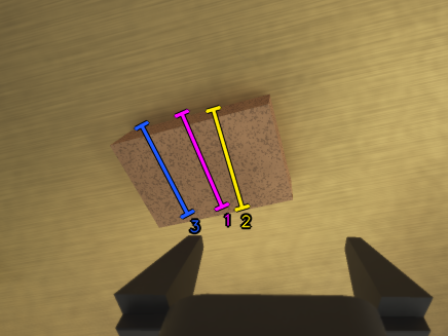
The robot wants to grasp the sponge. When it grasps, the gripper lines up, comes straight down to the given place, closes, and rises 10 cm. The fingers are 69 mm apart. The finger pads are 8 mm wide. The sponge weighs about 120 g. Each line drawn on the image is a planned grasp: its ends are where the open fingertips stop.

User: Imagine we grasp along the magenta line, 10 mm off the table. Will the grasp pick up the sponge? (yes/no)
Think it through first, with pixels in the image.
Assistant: Open fingertips: (181, 113) and (221, 206)
Way in: clear.
The fingers overlap it by 17 mm from their tips.
Width at the pads: 61 mm
Once gripped, the pads press on it head-on.
Weight: about 120 g
Center of mass: (211, 165), 6 mm horizontally from the middle of where it's gripped
The pads can hold that.
Answer: yes
